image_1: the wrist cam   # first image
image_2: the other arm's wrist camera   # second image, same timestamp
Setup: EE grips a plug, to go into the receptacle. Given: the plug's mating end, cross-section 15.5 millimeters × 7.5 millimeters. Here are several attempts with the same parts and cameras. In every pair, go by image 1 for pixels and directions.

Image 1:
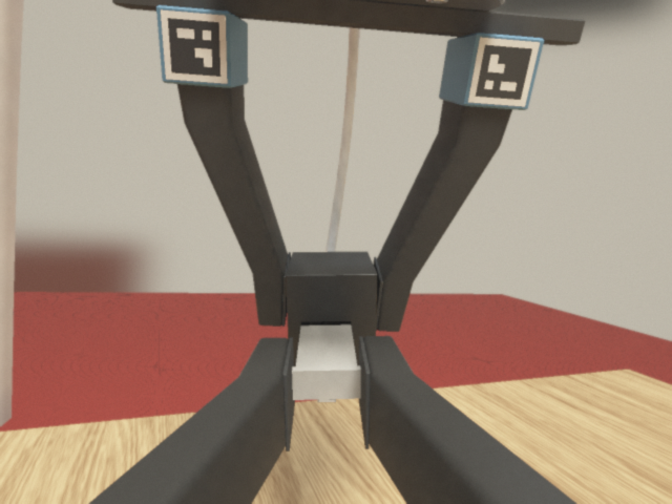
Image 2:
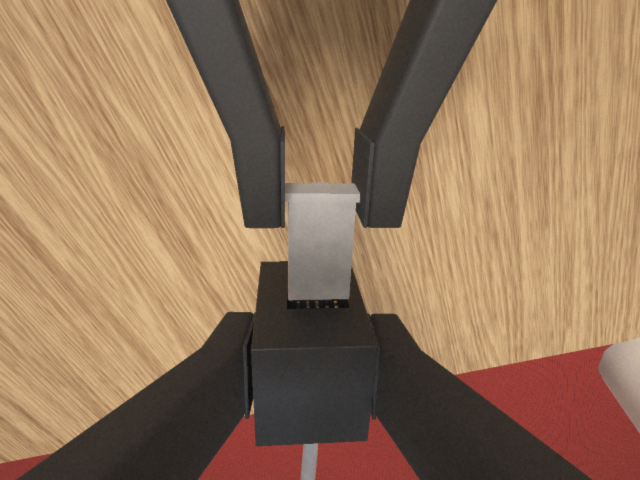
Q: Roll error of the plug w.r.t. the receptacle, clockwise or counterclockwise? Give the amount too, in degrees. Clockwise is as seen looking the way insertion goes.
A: 0°
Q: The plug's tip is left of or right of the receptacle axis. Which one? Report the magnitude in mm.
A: 0.0 mm
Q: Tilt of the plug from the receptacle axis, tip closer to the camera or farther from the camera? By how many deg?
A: 0°
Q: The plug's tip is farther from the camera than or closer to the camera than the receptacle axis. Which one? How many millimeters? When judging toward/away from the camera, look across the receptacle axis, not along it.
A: 0.0 mm

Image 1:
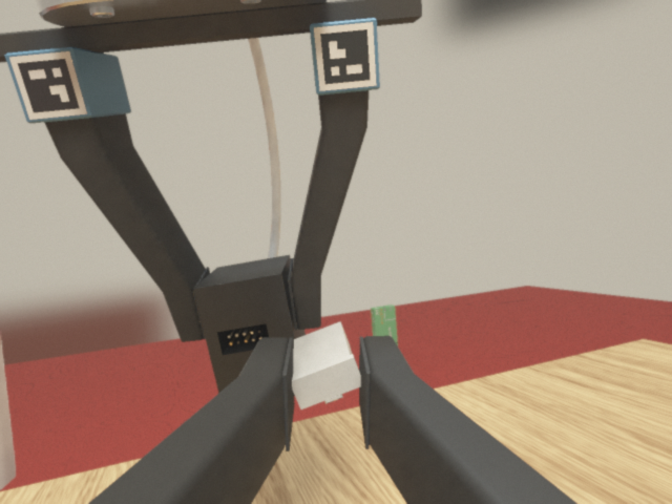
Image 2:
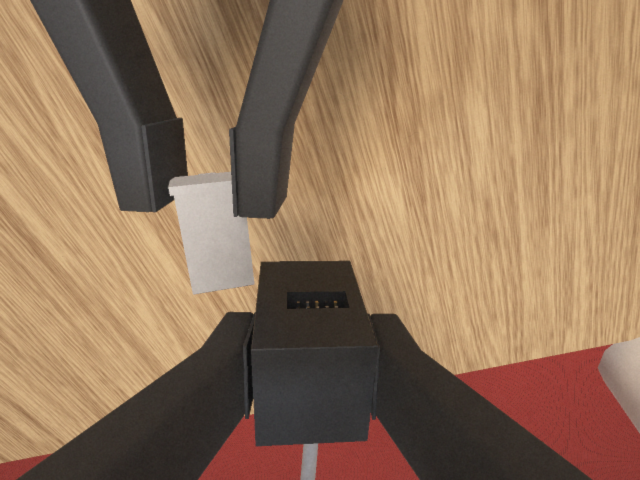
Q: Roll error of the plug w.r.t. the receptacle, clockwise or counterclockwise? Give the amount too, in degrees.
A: Counterclockwise, 10°
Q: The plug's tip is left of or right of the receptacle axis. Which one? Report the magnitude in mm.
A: Right, 23.8 mm
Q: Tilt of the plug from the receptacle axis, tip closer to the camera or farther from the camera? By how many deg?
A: Farther, 2°
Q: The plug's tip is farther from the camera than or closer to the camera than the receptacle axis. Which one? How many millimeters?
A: Closer, 7.4 mm

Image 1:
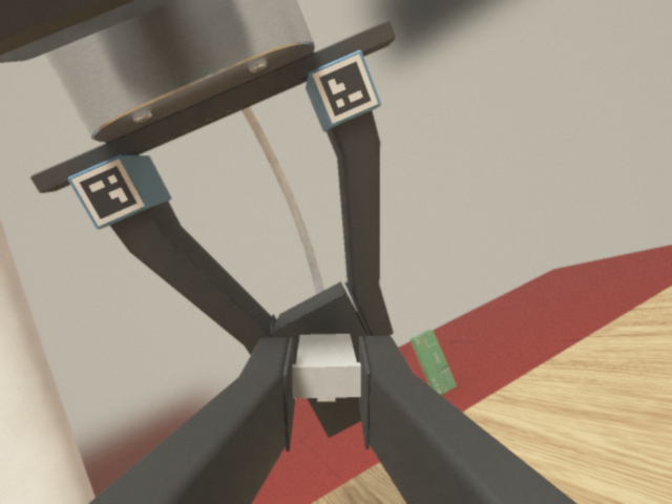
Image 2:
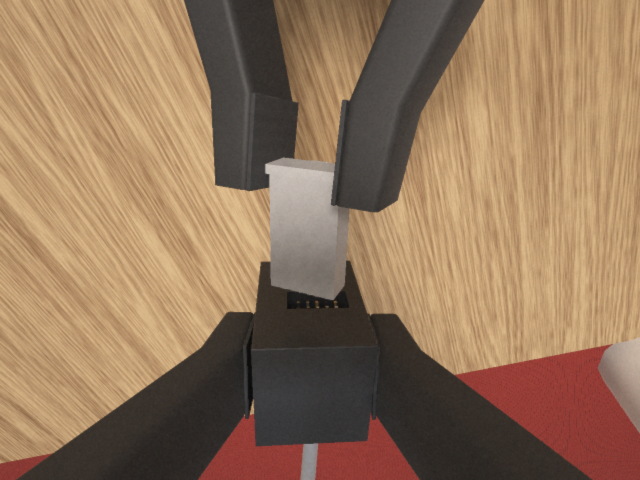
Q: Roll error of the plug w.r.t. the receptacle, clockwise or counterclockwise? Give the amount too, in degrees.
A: Clockwise, 27°
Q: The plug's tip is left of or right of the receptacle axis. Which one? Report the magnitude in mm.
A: Left, 1.3 mm
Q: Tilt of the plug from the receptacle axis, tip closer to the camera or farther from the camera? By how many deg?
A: Closer, 2°
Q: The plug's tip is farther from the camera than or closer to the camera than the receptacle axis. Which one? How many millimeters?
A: Closer, 9.8 mm

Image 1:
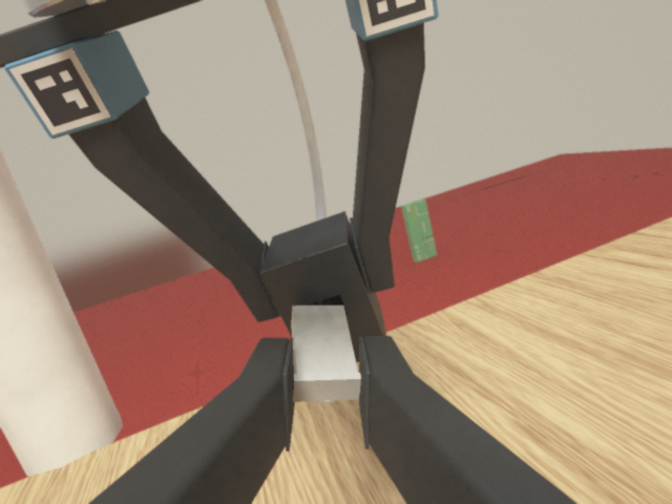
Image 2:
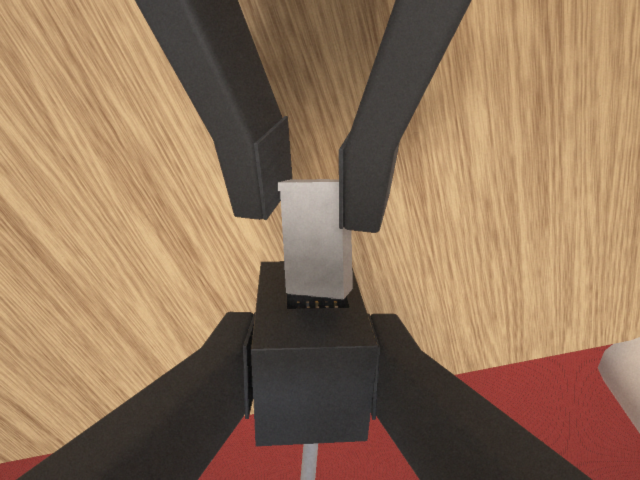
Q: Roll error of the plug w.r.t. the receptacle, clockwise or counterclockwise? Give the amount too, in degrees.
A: Clockwise, 25°
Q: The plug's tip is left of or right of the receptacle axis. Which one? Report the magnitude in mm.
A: Left, 1.0 mm
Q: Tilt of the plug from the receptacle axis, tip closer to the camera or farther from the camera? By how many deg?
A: Closer, 10°
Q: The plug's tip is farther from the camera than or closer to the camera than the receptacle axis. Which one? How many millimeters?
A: Closer, 1.4 mm
